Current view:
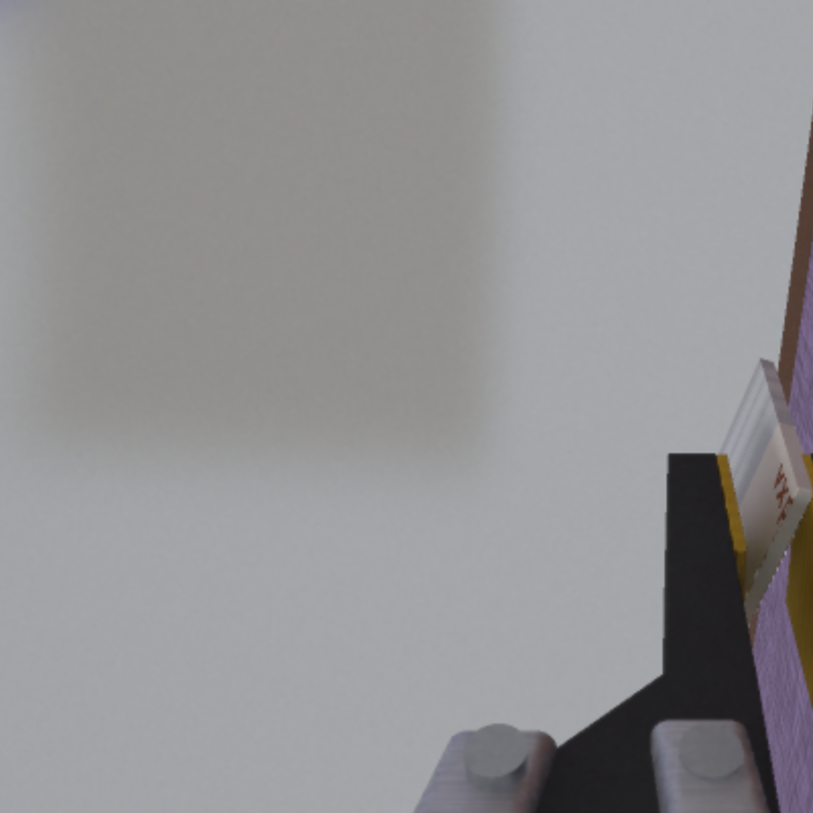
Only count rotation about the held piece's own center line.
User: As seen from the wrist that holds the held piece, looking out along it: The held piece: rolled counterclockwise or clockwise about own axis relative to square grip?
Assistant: clockwise
